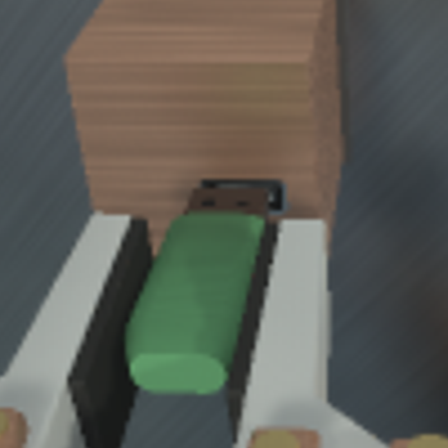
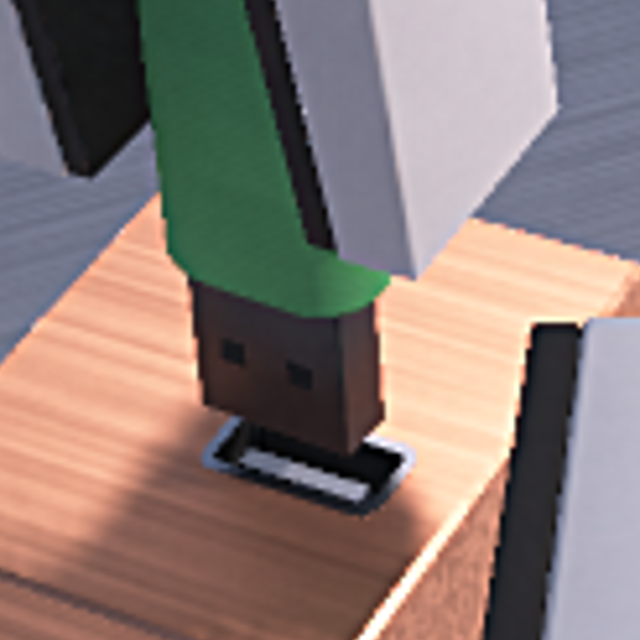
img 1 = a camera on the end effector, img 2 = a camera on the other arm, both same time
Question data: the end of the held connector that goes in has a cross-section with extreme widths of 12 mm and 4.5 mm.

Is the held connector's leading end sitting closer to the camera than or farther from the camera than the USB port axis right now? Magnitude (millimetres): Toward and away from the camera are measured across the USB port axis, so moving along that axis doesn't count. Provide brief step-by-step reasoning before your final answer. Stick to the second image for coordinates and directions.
The second image: tip at [293, 414], USB port at [308, 457]
The first image: tip at [231, 200], USB port at [243, 196]
Let g be the gap along the axis, d the offset away from the second image's camera, and s the offset to the right in the second image
s ≈ -0.2 mm
In the second image it looks 3.0 mm out along the axis: 0.72 g + 0.7 d = 3.0
In the first image it looks 1.1 mm out along the axis: 0.59 g - 0.37 d - 0.72 s = 1.1
Solving: g = 2.6 mm, d = 1.6 mm
=> 1.6 mm farther
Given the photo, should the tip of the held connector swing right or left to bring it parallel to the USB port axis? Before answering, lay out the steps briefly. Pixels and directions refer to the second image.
Tip at [293, 414]
20 mm back along its center line: [269, 165]
If it were straight, that would be at [231, 190]
The difference has a component of 43.9 px right
At about 16.1 px/mm, that's 43.9 / 16.1 = 2.7 mm
Its back end leans asin(2.7 / 20) = 8° that way, so its tip points left
=> Right
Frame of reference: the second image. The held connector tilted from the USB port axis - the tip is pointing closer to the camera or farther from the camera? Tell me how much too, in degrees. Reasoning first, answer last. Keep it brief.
If it were straight, the held connector would be seen about 46° from end-on
It's seen about 52° from end-on
Its back end leans 52 - 46 = 6° farther from the camera, so its tip points closer to the camera
=> 6 deg closer
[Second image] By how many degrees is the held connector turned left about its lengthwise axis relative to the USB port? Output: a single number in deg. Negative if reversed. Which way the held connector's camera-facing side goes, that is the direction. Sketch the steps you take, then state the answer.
Across its tip, its midline runs from [219, 387] to [368, 441]
Matched to the USB port, that would run from [219, 388] to [369, 440]
So it's rolled about 1° left
=> 1
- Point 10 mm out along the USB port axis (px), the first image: [233, 233]
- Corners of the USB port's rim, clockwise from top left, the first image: [203, 182], [281, 183], [283, 209], [206, 208]
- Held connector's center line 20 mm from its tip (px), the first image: [212, 262]
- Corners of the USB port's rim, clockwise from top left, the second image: [252, 406], [408, 455], [367, 509], [210, 458]
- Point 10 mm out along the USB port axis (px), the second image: [279, 349]
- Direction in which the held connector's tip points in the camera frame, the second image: [0.00, 0.87, 0.50]
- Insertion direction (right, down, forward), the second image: [0.11, 0.80, 0.60]
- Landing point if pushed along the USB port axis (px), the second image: [300, 441]
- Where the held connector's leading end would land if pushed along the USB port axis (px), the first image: [234, 191]
